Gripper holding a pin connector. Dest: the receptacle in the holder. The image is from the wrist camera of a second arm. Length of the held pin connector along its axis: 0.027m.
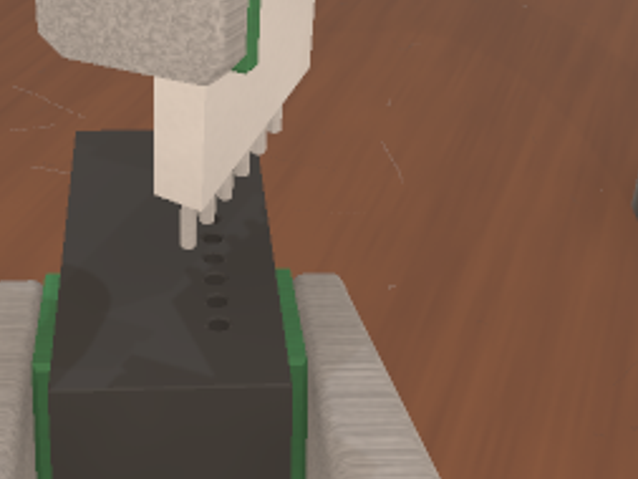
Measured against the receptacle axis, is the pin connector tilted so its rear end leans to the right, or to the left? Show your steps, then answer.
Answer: Leading end at [233, 183]
10 mm back along its center line: [236, 96]
If it were straight, that would be at [232, 81]
The difference has a component of 3.9 px to the right
At about 11.48 px/mm, that's 3.9 / 11.48 = 0.3 mm
Its rear end leans asin(0.3 / 10) = 2° that way, so its leading end points to the left
Final answer: right
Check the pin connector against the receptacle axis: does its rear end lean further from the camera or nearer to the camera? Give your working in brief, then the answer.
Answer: If it were straight, the pin connector would be seen about 63° from end-on
It's seen about 48° from end-on
Its rear end leans 63 - 48 = 15° nearer to the camera, so its leading end points further from the camera
Final answer: nearer
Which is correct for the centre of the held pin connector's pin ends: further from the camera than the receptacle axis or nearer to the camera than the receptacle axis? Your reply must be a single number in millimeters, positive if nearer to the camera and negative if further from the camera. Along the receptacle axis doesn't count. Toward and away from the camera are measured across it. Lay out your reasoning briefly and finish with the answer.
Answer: Leading end at [233, 183], receptacle at [214, 267]
Gap along the axis ≈ 4.0 mm
Pushed straight in, it lands at [233, 222]
Its miss has a component of 44.7 px further from the camera
Scale that way ≈ 5.67 px/mm
Offset = 44.7 / 5.67 = 7.9 mm
Final answer: -7.9
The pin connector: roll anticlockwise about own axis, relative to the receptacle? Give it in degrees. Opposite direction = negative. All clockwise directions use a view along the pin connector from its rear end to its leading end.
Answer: -29
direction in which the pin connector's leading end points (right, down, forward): [-0.02, 0.83, 0.56]
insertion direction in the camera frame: [0.01, 0.94, 0.34]
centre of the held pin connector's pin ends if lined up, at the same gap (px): [214, 226]
